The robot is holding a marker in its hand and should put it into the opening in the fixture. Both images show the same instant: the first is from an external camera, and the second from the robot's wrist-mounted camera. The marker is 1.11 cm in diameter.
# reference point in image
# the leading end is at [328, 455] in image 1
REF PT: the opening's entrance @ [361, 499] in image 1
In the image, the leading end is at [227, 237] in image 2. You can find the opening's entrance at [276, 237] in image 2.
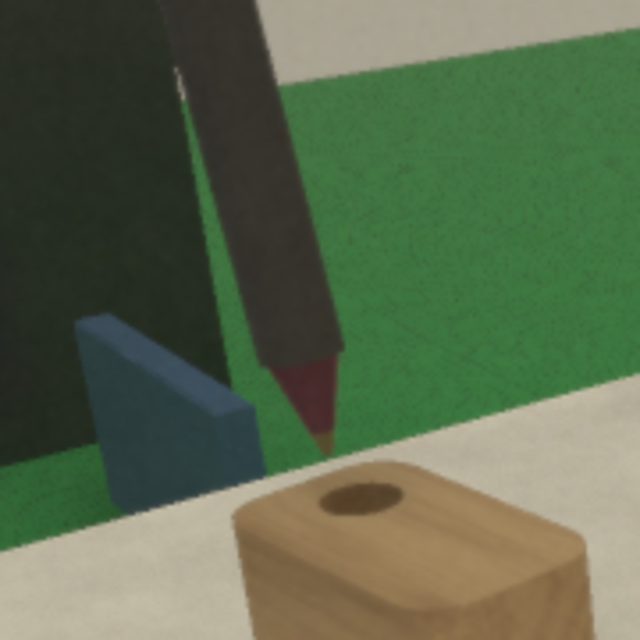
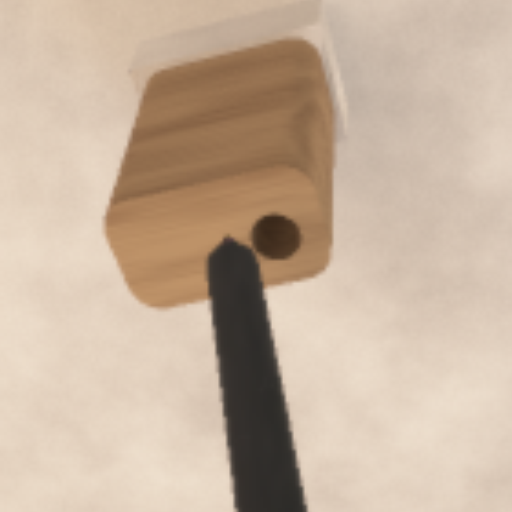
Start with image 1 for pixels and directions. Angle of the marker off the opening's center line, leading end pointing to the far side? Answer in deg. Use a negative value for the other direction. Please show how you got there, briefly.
If it were straight, the marker would be seen about 69° from end-on
It's seen about 77° from end-on
Its rear end leans 77 - 69 = 8° to the far side, so its leading end points to the near side
=> -8

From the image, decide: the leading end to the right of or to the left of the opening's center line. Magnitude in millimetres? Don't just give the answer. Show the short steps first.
Leading end at [328, 455], opening at [361, 499]
Gap along the axis ≈ 11.3 mm
Pushed straight in, it lands at [340, 534]
Its miss has a component of 25.7 px left
Scale that way ≈ 7.61 px/mm
Offset = 25.7 / 7.61 = 3.4 mm
=> left, 3.4 mm

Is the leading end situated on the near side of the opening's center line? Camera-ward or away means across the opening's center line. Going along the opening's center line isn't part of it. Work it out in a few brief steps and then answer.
Image 1: leading end at [328, 455], opening at [361, 499]
Image 2: leading end at [227, 237], opening at [276, 237]
Let g be the gap along the axis, d the offset away from image 1's camera, and s the offset to the right in image 1
s ≈ -3.4 mm
In image 1 it looks 6.2 mm out along the axis: 0.92 g + 0.38 d = 6.2
In image 2 it looks -10.4 mm across the axis (right is positive): 0.99 d - 0.17 s = -10.4
Solving: g = 11.3 mm, d = -11.1 mm
=> yes

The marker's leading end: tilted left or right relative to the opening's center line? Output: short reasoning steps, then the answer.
Leading end at [328, 455]
50 mm back along its center line: [224, 65]
If it were straight, that would be at [268, 66]
The difference has a component of 43.7 px left
At about 8.64 px/mm, that's 43.7 / 8.64 = 5.1 mm
Its rear end leans asin(5.1 / 50) = 6° that way, so its leading end points right
=> right
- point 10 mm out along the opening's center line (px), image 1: [351, 431]
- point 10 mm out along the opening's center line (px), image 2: [273, 261]
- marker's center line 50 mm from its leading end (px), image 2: [247, 362]
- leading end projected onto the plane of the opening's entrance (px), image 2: [231, 210]

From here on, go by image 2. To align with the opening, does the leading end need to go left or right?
right

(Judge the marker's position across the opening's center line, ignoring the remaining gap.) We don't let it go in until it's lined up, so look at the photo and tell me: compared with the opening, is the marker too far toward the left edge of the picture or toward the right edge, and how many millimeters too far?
Toward the left edge, 10.7 mm
